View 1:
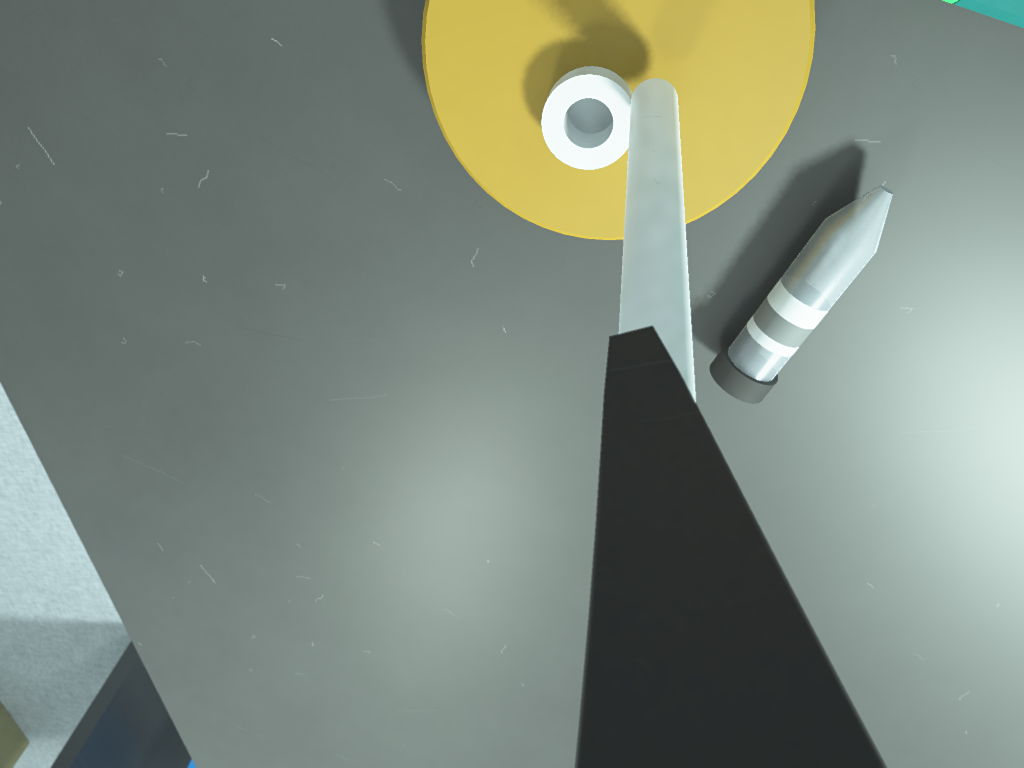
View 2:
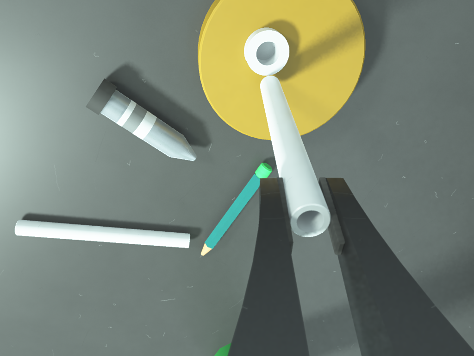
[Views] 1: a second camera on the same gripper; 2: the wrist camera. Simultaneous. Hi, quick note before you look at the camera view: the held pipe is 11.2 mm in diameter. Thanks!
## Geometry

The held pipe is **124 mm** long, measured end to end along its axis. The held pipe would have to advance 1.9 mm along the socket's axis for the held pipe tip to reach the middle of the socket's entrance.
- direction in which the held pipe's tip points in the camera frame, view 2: [-0.01, -0.52, 0.86]
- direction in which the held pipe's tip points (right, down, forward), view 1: [0.13, -0.66, 0.74]

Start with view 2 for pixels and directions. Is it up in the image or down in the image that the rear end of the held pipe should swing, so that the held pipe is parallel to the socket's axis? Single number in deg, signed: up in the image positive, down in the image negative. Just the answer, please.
-1
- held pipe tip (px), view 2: (270, 85)

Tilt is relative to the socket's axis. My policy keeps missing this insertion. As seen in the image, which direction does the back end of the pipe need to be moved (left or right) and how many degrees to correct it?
Right, 6 degrees
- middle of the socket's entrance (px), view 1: (588, 123)
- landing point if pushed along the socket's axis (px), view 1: (654, 99)
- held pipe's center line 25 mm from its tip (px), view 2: (274, 100)
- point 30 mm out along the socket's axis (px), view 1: (579, 166)
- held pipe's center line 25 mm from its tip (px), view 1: (654, 146)
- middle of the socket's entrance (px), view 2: (267, 53)
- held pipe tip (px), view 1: (654, 101)

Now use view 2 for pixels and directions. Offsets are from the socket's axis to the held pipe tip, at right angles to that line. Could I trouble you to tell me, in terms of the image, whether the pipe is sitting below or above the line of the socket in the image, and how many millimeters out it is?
Below, 16.9 mm

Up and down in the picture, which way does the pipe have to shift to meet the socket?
Up
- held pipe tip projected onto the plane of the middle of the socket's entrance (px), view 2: (269, 84)
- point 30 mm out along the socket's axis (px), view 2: (279, 68)
